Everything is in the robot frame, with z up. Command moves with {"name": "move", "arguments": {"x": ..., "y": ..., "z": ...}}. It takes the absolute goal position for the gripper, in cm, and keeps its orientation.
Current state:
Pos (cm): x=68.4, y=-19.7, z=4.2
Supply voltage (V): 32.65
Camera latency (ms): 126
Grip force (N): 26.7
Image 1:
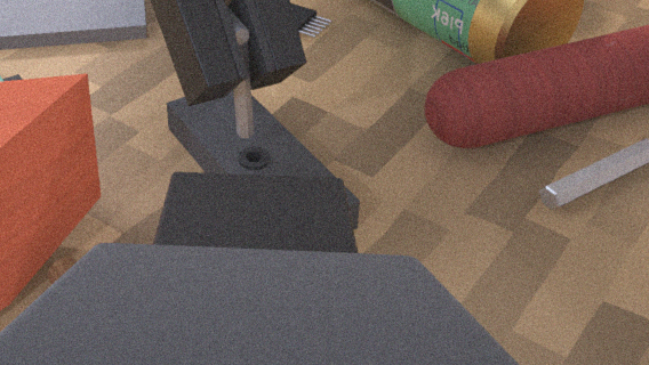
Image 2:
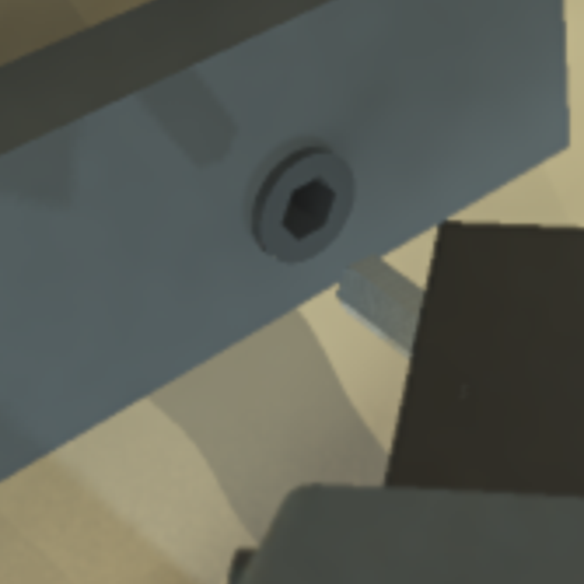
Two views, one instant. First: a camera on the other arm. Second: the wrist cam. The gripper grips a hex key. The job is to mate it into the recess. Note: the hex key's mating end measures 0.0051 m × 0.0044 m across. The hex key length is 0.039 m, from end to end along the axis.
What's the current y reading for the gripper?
-19.7 cm
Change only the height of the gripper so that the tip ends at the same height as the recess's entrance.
{"name": "move", "arguments": {"x": 68.4, "y": -19.7, "z": 3.4}}
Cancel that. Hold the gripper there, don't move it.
{"name": "move", "arguments": {"x": 68.4, "y": -19.7, "z": 4.2}}
